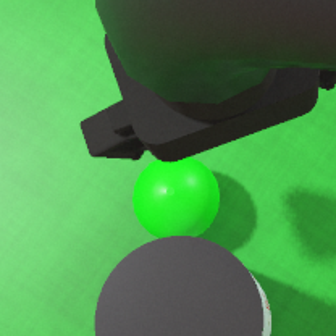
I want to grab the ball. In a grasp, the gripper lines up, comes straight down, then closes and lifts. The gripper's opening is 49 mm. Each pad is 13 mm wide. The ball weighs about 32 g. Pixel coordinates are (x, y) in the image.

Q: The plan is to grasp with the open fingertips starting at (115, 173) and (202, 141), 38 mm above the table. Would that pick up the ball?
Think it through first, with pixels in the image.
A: Way in: clear.
The fingers overlap it by 4 mm from their tips.
They meet a corner or a slope.
That's too steep for friction to hold.
Answer: No
